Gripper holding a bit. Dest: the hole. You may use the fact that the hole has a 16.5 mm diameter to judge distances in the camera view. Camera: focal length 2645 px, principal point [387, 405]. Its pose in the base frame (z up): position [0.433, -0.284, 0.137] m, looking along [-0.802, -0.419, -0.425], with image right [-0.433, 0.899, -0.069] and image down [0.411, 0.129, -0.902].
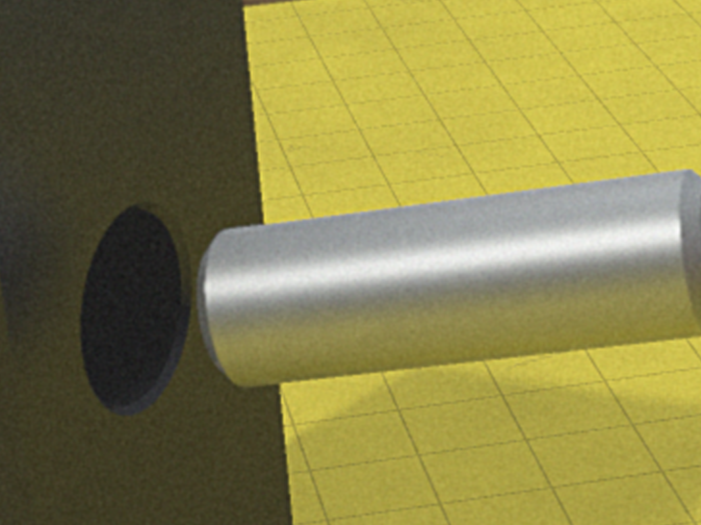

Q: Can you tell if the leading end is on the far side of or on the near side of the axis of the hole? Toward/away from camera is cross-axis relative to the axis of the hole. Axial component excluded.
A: Near side
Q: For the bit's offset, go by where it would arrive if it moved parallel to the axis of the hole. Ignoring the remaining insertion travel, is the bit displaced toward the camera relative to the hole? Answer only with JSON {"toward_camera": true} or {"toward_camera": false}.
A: {"toward_camera": true}
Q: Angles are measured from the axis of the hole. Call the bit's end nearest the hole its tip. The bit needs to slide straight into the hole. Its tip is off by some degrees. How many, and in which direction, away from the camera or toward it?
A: 6 degrees, toward the camera.
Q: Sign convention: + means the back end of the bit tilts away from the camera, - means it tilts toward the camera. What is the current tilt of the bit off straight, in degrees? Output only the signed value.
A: +6
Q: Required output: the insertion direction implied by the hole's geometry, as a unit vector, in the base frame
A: [0.00, -1.00, 0.00]
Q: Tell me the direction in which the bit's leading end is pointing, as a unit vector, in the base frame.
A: [0.19, -0.97, -0.16]
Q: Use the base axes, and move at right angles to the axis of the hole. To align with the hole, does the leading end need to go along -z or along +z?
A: -z
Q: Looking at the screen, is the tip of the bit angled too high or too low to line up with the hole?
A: Too low
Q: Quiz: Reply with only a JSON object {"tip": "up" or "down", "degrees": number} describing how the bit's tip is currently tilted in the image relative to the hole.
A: {"tip": "down", "degrees": 13}
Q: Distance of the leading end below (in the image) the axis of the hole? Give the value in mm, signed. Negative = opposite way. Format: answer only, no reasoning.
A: -1
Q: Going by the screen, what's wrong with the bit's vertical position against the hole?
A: It's high
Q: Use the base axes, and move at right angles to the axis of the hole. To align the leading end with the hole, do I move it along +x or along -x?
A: -x
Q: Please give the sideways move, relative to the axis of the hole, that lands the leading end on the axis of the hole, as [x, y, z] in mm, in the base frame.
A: [-3.0, 0.0, -2.3]
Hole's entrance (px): [137, 309]
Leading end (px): [222, 310]
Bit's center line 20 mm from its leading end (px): [460, 281]
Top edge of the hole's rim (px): [150, 210]
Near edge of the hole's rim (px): [85, 302]
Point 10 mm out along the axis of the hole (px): [243, 323]
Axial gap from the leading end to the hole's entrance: 10 mm
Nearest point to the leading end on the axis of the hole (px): [242, 322]
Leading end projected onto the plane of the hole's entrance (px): [116, 296]
